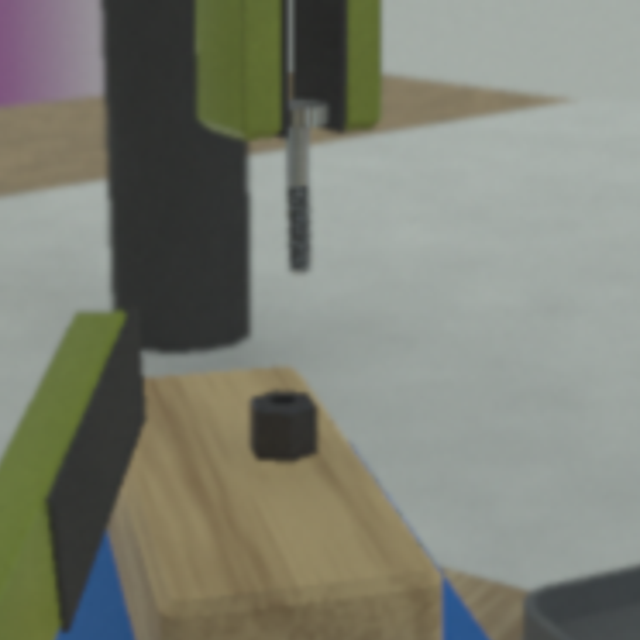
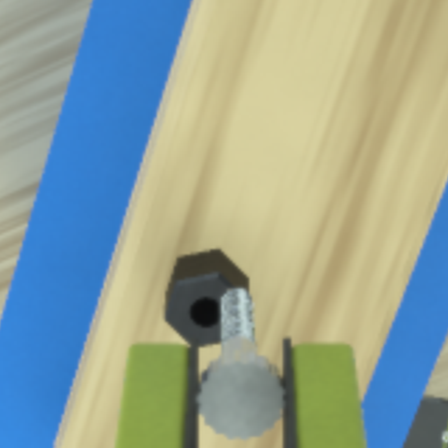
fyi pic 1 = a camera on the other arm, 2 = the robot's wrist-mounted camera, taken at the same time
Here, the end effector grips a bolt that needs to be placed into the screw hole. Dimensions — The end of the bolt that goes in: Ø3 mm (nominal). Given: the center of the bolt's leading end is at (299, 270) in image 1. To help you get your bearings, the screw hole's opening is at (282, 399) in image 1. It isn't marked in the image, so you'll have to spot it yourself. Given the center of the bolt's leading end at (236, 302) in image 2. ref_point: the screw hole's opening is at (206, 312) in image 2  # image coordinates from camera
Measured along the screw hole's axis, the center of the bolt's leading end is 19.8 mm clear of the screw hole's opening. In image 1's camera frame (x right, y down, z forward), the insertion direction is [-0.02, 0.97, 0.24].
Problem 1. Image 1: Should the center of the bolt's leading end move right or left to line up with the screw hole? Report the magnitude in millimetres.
2 mm left
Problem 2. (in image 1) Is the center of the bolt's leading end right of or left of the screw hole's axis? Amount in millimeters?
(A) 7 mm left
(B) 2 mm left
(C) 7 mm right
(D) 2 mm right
D
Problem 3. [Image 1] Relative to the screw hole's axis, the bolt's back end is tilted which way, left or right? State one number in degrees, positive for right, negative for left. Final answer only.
-0.8
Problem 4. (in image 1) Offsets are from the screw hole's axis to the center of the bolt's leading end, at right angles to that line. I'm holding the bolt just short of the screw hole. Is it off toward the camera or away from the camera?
It's off toward the camera.
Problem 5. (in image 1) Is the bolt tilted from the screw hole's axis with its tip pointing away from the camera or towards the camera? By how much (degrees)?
0.6° away
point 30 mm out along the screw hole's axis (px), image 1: (280, 169)
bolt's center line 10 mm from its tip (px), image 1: (298, 187)
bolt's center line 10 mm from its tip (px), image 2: (238, 349)
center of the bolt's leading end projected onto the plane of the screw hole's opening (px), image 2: (235, 223)
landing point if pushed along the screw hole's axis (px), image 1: (300, 427)
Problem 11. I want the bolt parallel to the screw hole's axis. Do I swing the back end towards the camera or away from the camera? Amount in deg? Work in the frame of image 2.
0.2° away
